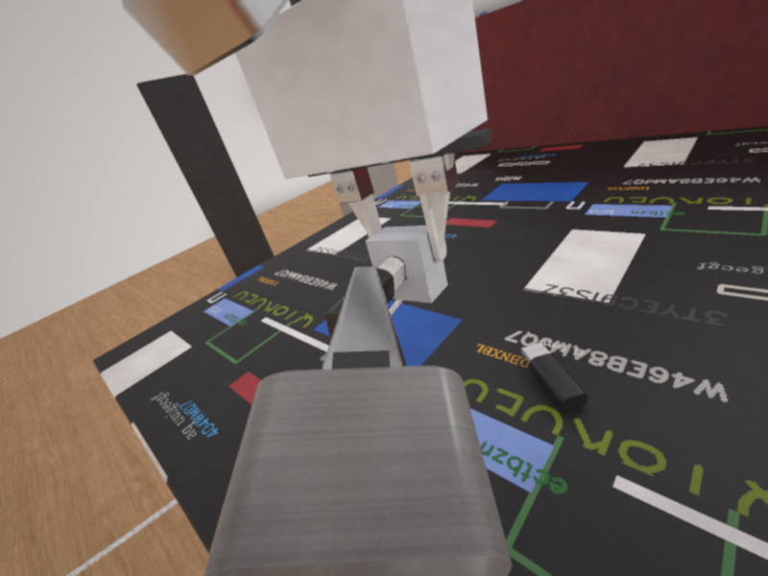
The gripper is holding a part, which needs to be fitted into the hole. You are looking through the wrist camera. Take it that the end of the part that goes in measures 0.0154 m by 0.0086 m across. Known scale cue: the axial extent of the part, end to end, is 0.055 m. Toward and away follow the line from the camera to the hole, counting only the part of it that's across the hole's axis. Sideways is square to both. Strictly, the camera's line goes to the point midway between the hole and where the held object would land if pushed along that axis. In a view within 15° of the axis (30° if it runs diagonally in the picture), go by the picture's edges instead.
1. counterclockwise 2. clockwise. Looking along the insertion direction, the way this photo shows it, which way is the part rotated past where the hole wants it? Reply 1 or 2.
2

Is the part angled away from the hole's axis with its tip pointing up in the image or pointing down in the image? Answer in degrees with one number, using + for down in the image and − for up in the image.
-3

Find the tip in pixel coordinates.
(397, 269)

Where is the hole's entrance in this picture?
(398, 269)

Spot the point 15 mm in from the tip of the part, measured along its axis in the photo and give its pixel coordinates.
(383, 283)

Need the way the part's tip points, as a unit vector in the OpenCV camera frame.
[0.52, -0.52, 0.68]

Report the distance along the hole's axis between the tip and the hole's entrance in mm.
0.5 mm

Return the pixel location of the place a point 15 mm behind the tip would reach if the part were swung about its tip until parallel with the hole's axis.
(383, 282)

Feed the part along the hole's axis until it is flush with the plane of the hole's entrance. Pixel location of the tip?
(398, 269)
